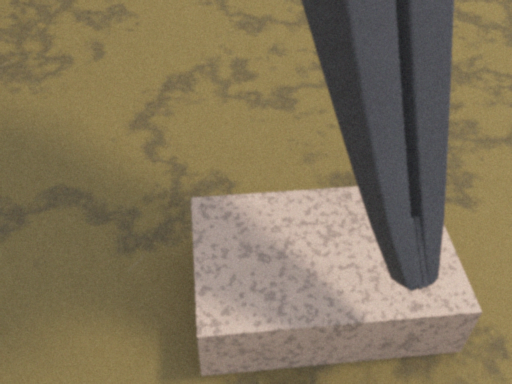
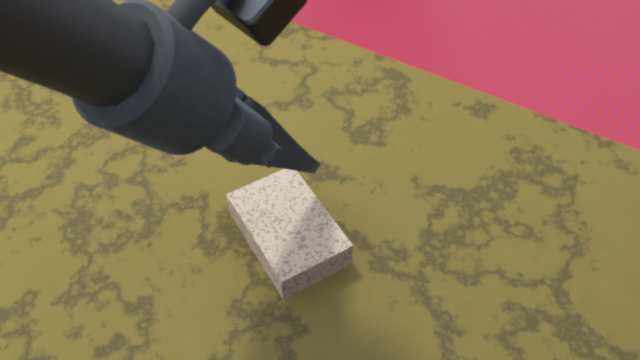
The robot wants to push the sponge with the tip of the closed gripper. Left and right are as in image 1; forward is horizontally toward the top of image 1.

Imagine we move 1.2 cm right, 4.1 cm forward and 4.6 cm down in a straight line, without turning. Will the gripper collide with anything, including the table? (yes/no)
yes
